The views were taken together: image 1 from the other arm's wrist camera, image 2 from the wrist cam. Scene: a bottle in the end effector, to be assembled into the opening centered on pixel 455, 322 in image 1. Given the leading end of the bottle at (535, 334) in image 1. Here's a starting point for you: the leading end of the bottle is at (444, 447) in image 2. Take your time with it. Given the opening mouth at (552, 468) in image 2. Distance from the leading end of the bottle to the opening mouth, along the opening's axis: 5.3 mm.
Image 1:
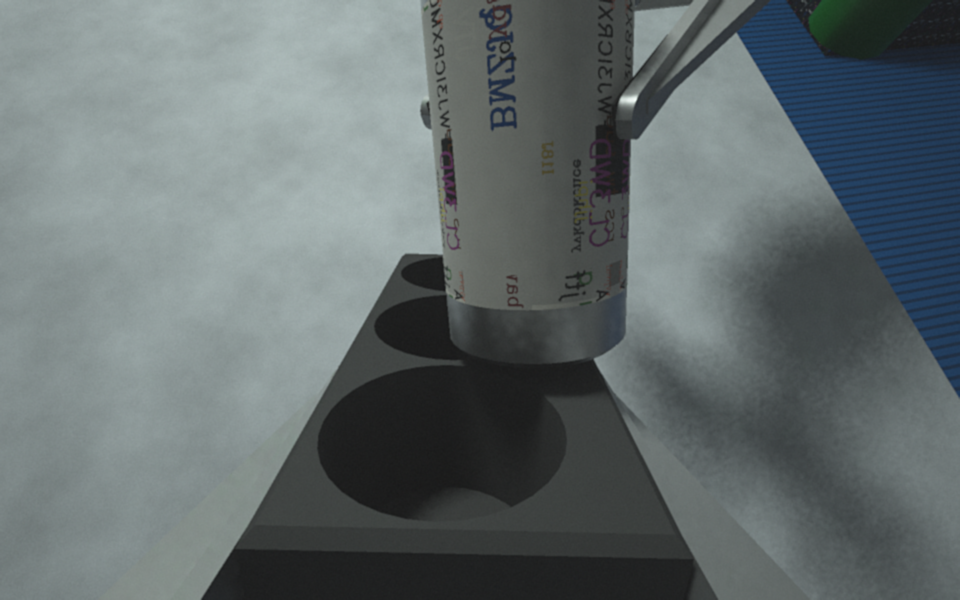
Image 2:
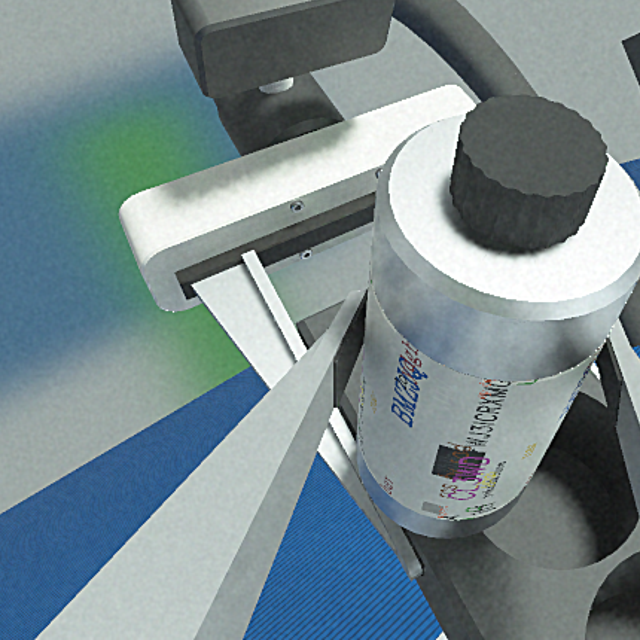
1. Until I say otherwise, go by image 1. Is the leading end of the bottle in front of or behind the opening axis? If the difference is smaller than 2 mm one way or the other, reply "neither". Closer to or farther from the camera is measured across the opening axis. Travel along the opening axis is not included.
in front
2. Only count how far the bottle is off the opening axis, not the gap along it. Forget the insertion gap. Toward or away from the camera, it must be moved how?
Away from the camera
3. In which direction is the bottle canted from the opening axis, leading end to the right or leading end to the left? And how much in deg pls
right, 6 deg
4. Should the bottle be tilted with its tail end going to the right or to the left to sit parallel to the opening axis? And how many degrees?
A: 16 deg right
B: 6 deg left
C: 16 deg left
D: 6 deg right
D
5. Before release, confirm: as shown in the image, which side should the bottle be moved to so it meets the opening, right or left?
Left
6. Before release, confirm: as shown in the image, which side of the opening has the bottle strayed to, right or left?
Right
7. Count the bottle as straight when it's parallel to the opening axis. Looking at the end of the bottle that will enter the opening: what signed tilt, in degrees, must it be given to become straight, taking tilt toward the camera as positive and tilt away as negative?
-4°
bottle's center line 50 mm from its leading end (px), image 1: (529, 147)
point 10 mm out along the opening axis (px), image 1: (455, 293)
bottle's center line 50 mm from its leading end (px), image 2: (473, 350)
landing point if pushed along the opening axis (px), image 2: (444, 455)
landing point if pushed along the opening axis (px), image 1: (534, 351)
